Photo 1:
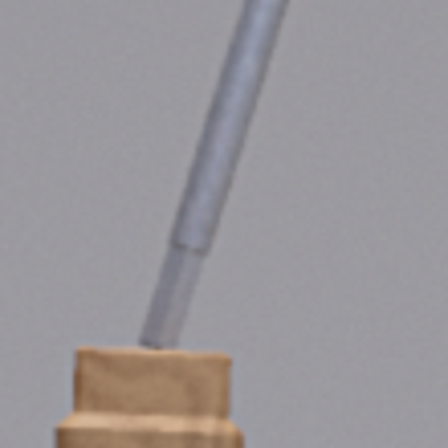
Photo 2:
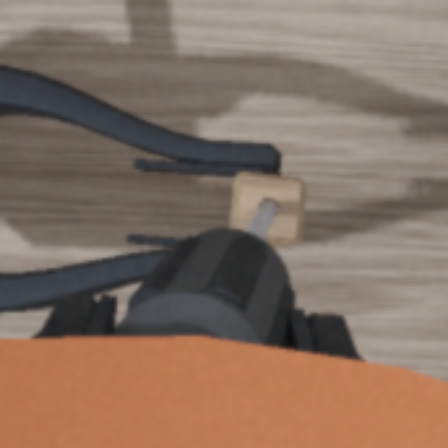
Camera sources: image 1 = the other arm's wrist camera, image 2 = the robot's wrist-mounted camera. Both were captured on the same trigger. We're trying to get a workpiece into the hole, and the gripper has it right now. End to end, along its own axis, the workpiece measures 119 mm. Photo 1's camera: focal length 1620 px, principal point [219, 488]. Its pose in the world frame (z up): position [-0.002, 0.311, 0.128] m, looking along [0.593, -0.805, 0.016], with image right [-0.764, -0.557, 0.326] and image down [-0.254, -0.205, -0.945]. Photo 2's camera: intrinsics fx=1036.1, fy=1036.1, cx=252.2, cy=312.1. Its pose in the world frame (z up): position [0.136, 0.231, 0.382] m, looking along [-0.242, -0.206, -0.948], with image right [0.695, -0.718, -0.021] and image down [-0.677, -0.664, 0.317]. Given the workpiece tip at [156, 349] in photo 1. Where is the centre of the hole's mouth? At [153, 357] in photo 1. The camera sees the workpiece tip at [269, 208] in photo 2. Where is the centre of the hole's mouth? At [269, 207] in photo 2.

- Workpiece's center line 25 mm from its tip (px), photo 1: [236, 92]
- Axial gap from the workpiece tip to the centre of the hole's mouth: 0.7 mm
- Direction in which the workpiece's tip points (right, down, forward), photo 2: [0.11, -0.28, 0.95]
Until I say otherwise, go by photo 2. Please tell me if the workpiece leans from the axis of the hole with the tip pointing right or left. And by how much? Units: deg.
Right, 7 degrees
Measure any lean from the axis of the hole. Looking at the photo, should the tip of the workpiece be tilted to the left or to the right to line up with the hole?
To the left.
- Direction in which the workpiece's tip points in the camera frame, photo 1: [-0.30, 0.95, 0.08]
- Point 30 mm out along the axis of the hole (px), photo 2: [273, 197]
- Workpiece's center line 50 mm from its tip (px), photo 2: [244, 256]
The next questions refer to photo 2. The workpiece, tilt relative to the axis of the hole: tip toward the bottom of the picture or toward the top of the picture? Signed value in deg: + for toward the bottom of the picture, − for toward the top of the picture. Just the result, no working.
-14
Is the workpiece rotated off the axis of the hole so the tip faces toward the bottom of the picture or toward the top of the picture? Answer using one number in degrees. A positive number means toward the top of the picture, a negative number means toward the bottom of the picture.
+14
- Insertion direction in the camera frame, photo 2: [-0.02, -0.03, 1.00]
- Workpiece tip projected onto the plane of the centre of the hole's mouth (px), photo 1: [155, 357]
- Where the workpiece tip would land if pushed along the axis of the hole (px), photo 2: [268, 208]
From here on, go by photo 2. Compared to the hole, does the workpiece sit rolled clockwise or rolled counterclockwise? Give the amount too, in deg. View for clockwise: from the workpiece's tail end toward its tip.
Unclear from this view: somewhere between 14 degrees clockwise and 21 degrees counterclockwise. A closer look or another angle would help.
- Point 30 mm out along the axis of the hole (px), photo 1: [166, 40]
